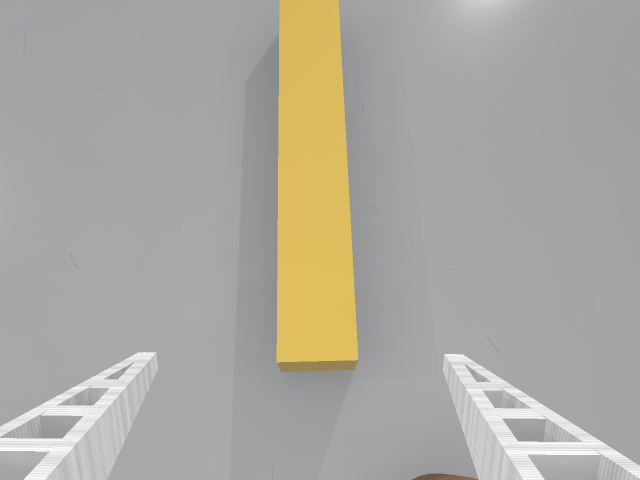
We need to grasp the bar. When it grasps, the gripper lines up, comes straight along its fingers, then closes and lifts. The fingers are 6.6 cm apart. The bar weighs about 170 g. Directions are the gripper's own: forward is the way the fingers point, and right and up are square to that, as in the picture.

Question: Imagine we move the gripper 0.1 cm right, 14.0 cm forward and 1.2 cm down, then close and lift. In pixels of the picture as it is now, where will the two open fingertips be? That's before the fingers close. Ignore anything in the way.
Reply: [248, 237] and [380, 238]

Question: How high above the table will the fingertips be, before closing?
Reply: 0.8 cm

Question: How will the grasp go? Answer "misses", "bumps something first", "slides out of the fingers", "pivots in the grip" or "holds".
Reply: holds

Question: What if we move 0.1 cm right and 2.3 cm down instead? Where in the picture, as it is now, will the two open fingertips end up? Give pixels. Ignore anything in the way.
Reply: [170, 443] and [442, 445]

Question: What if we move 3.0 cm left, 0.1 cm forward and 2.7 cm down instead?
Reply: [49, 454] and [314, 456]

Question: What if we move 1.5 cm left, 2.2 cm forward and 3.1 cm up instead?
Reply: [113, 209] and [372, 210]

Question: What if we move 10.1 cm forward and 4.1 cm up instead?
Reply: [227, 138] and [393, 138]

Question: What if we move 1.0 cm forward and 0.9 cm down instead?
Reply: [173, 370] and [431, 372]

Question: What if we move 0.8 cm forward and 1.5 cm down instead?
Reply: [171, 398] and [432, 400]
